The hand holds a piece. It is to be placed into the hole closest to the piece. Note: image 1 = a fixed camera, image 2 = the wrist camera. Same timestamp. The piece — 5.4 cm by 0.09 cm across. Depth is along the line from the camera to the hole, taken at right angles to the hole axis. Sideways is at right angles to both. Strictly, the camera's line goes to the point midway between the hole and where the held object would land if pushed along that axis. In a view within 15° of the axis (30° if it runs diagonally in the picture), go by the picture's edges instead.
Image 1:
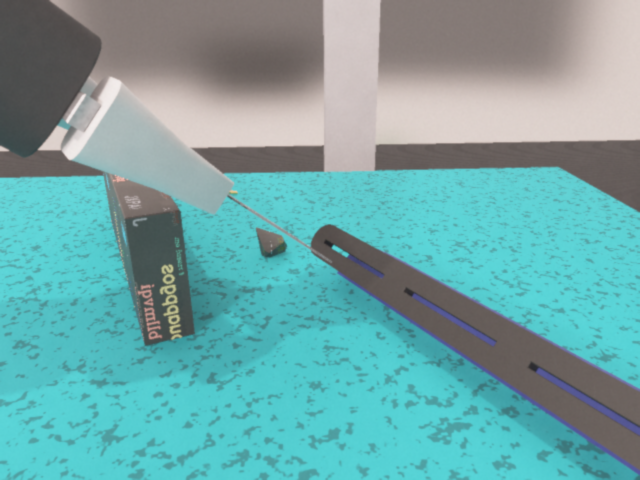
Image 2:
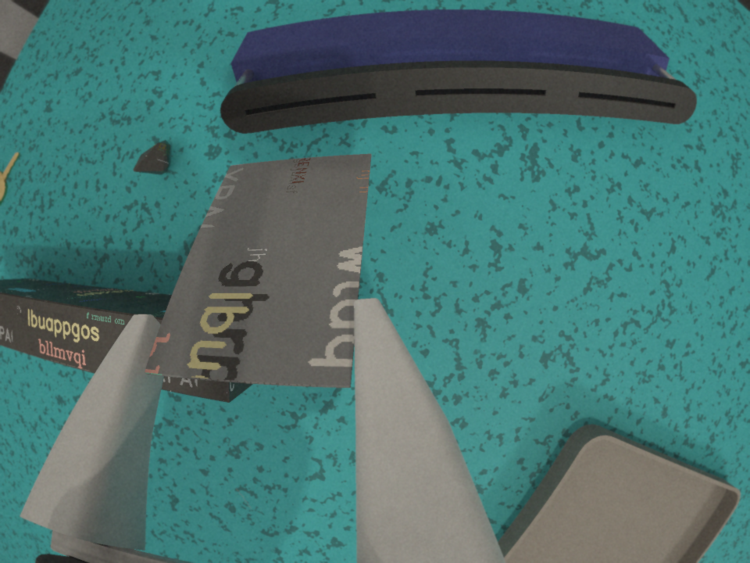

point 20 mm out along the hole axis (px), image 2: (301, 126)
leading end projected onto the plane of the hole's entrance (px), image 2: (308, 119)
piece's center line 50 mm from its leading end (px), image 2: (265, 263)

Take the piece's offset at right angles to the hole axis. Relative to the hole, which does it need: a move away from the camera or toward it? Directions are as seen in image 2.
toward
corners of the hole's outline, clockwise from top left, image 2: (245, 110), (375, 93), (375, 98), (246, 115)
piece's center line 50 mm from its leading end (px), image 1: (229, 196)
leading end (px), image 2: (297, 159)
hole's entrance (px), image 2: (308, 103)
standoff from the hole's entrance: 30 mm
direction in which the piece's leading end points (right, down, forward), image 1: [0.68, 0.45, 0.58]

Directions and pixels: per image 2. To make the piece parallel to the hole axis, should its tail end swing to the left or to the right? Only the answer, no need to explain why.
right
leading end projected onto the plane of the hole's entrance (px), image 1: (342, 268)
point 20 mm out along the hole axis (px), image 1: (327, 241)

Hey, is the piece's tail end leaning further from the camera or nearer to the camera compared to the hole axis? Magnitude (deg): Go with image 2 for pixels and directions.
further, 1.1°
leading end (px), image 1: (305, 244)
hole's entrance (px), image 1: (351, 257)
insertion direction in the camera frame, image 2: [-0.01, -0.79, 0.62]

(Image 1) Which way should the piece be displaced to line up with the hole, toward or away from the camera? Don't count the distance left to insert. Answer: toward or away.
toward
